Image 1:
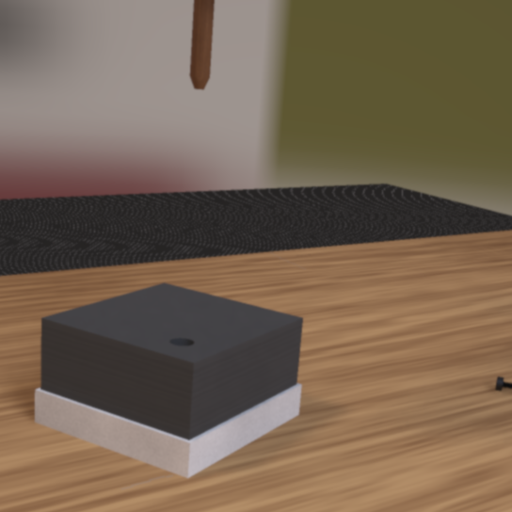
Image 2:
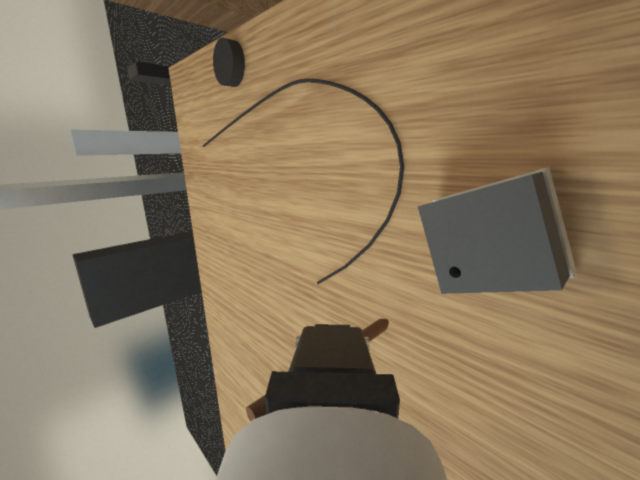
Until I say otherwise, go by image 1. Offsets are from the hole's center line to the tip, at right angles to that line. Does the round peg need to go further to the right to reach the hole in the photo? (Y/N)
N
